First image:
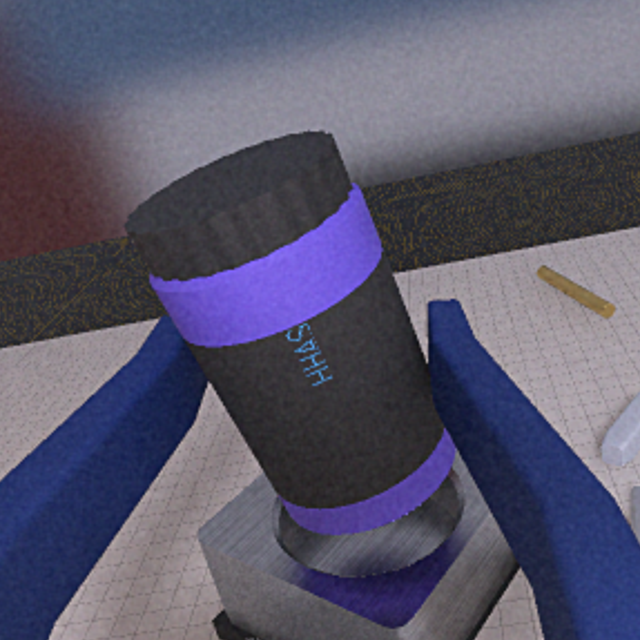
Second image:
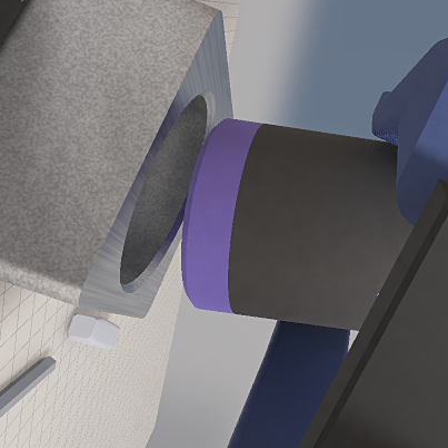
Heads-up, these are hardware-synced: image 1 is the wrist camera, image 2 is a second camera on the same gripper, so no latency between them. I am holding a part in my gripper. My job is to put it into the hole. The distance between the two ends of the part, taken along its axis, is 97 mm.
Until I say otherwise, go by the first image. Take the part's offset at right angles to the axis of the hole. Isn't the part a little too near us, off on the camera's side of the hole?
No
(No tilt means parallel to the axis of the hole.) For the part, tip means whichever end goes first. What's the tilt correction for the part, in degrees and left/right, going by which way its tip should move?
13.2° left
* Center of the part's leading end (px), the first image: (371, 470)
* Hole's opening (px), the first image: (367, 502)
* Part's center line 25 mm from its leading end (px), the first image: (341, 409)
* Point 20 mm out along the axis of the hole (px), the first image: (359, 454)
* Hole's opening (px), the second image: (173, 191)
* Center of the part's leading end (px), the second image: (210, 212)
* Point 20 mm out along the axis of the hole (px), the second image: (238, 215)
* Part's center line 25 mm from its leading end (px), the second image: (293, 224)
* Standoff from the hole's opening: 11.9 mm
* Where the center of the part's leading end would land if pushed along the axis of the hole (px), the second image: (172, 198)
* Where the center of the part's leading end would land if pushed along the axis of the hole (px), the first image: (376, 498)
